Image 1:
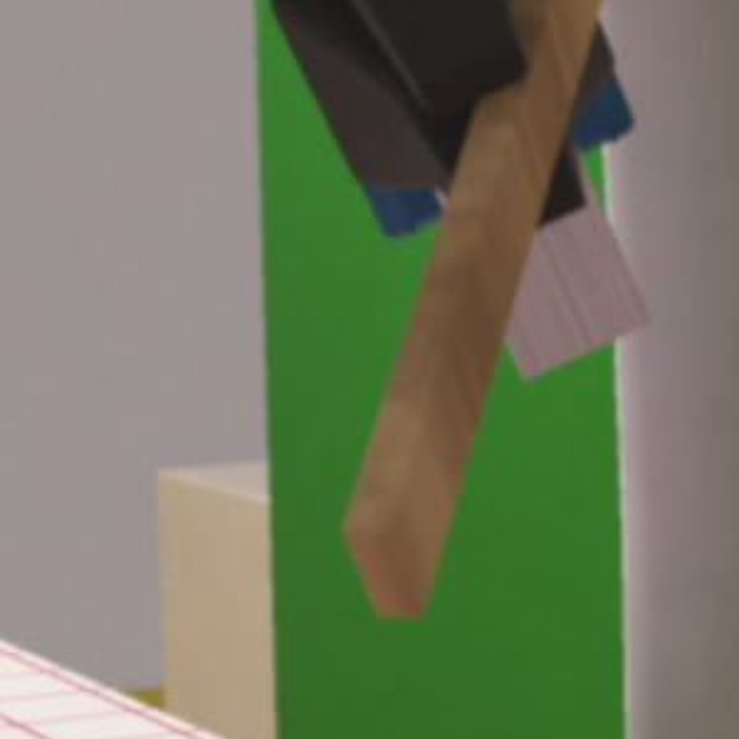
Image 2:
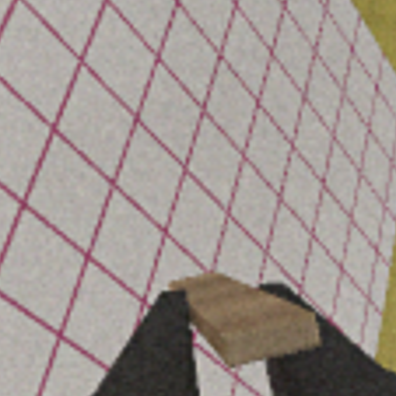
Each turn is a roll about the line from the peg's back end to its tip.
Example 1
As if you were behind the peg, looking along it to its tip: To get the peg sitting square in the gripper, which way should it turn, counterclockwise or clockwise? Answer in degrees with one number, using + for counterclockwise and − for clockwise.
-8.2
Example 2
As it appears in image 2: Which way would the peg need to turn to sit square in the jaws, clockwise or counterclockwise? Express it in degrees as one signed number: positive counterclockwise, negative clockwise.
-8.2
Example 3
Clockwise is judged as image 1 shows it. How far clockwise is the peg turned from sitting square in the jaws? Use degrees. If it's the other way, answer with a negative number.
8.2
